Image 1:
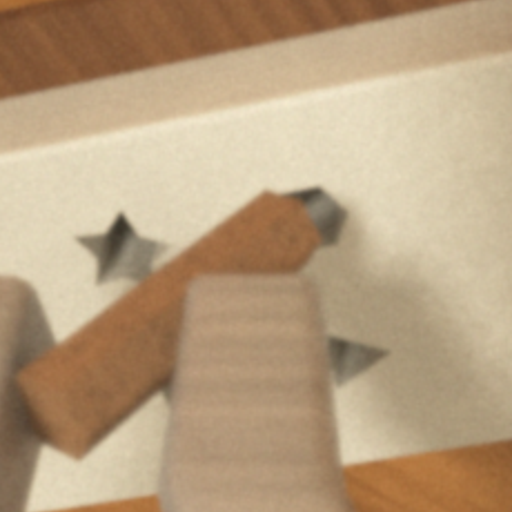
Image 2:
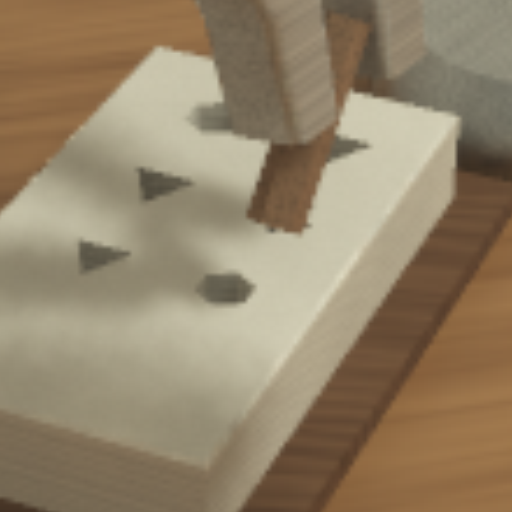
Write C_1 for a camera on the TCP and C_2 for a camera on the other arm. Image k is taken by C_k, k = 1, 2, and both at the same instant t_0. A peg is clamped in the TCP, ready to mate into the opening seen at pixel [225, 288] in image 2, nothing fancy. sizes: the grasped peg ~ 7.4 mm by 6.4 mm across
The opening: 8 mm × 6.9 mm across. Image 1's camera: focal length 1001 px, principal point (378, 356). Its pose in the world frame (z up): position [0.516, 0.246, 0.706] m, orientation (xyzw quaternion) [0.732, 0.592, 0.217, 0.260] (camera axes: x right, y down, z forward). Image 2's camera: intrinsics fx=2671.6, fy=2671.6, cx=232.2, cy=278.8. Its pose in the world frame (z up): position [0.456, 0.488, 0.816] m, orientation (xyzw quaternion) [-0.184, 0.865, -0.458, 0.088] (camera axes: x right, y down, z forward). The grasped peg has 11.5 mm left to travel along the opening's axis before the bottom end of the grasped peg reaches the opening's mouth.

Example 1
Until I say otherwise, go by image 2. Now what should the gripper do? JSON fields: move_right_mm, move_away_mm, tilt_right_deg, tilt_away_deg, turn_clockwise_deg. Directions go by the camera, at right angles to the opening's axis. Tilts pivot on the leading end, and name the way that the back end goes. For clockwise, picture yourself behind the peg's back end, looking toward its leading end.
{"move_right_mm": -5.9, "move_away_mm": 2.7, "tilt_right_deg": -17, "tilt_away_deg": -28, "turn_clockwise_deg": -12}
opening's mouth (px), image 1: (308, 219)
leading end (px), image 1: (285, 227)
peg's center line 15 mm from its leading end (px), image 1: (170, 321)
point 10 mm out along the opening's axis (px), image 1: (303, 278)
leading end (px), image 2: (273, 225)
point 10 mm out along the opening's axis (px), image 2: (226, 223)
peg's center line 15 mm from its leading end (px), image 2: (311, 111)
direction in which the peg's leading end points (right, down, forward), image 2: [-0.31, 0.94, 0.11]
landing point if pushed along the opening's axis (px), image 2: (271, 301)
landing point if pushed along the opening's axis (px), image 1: (293, 161)
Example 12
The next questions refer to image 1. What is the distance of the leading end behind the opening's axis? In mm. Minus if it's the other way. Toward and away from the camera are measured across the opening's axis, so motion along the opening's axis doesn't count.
-6
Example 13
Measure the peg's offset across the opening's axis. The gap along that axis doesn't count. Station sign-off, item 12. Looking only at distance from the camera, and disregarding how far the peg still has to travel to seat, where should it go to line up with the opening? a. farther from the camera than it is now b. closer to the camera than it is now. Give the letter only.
a
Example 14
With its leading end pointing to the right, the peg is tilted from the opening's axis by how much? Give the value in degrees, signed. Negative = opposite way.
32
